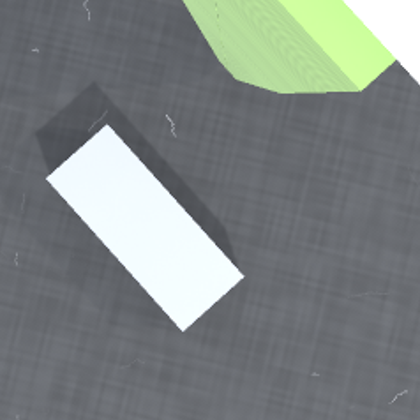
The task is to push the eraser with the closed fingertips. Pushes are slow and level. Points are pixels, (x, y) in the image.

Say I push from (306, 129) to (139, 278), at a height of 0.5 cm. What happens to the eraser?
It slides, and turns clockwise by about 50° (seen from above).
